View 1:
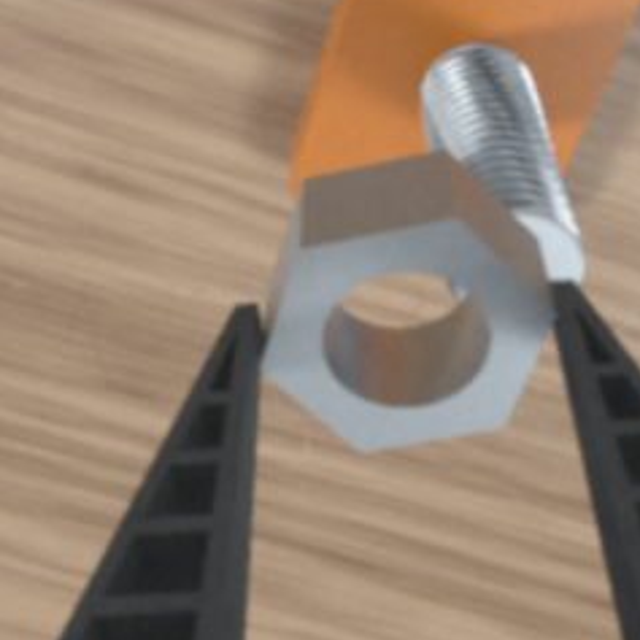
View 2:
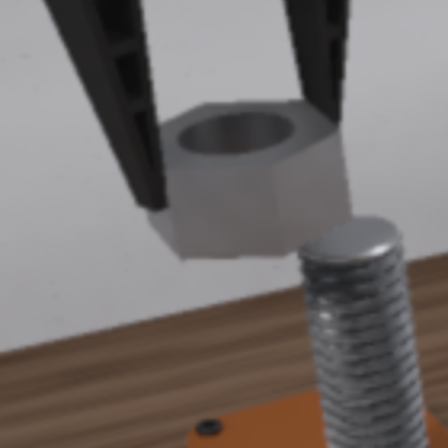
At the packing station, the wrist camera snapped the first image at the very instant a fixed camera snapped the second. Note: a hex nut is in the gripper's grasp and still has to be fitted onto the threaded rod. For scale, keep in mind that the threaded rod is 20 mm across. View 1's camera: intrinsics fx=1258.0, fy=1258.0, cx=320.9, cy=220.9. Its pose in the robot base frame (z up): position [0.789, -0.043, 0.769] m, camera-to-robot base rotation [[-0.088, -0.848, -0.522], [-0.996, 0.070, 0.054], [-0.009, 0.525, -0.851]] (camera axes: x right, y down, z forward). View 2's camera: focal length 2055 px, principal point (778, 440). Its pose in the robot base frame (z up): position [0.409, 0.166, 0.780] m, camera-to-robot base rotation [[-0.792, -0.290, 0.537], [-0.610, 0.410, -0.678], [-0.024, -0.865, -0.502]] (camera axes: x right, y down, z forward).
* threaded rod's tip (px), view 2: (348, 235)
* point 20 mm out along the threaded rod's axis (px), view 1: (534, 360)
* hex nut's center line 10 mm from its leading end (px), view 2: (242, 170)

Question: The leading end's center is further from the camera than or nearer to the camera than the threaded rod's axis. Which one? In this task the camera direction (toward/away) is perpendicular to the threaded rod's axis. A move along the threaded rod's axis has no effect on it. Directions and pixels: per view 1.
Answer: nearer

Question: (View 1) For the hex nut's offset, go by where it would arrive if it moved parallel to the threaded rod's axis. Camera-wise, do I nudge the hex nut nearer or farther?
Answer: farther
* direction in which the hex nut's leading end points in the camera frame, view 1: [0.01, -0.52, 0.85]
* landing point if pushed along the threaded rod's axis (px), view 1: (397, 237)
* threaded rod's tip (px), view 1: (515, 271)
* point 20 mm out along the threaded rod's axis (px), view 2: (334, 134)
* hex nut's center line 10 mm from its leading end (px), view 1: (403, 309)
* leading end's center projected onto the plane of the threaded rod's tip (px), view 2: (256, 255)
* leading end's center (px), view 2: (251, 221)
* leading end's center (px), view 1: (400, 265)

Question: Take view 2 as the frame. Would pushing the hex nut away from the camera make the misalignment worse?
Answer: No

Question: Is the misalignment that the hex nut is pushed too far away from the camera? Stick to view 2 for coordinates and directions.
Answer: No

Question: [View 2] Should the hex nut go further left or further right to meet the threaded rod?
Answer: right
